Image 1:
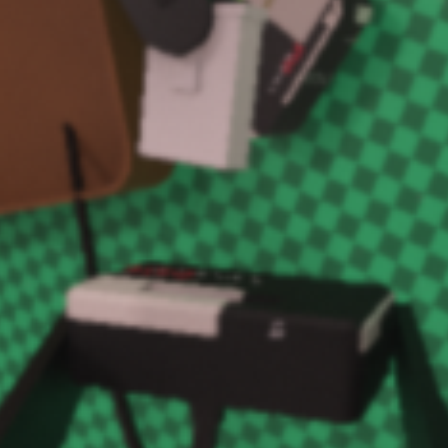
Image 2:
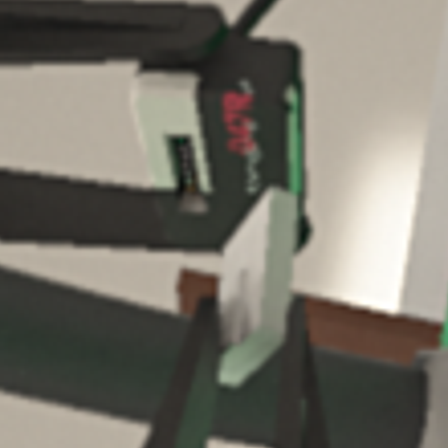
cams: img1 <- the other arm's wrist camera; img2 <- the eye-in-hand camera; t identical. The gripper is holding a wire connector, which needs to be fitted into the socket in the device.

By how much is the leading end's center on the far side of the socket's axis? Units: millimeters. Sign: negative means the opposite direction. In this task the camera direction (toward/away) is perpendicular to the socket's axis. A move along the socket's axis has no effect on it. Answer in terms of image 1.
21.3
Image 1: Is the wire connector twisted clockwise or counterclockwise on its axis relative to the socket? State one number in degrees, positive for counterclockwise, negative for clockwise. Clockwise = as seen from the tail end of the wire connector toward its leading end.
-26
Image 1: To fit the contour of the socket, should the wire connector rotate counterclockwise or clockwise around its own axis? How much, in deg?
26° counterclockwise
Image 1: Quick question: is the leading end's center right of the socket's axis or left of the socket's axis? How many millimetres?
3.7 mm left
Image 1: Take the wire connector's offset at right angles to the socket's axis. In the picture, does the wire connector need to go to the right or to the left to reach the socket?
It needs to go to the right.
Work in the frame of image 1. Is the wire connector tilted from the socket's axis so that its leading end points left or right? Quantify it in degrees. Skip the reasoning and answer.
5° left
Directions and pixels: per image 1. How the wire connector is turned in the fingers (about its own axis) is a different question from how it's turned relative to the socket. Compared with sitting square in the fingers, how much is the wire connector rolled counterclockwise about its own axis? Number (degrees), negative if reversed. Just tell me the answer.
-26
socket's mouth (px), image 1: (210, 293)
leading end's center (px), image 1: (190, 162)
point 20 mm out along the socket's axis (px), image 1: (213, 168)
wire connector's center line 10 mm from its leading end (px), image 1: (196, 105)
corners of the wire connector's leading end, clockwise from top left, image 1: (139, 154), (160, 156), (245, 171), (224, 169)
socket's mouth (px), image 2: (185, 174)
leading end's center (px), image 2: (259, 223)
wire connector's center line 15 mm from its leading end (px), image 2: (252, 296)
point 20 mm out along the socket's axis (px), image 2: (167, 255)
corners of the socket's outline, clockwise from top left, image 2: (163, 133), (192, 135), (206, 211), (179, 209)
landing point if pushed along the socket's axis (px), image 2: (272, 142)
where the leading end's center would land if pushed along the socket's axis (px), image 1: (189, 267)
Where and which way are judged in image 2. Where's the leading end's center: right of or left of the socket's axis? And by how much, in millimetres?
15.4 mm right
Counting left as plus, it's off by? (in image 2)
-15.4 mm
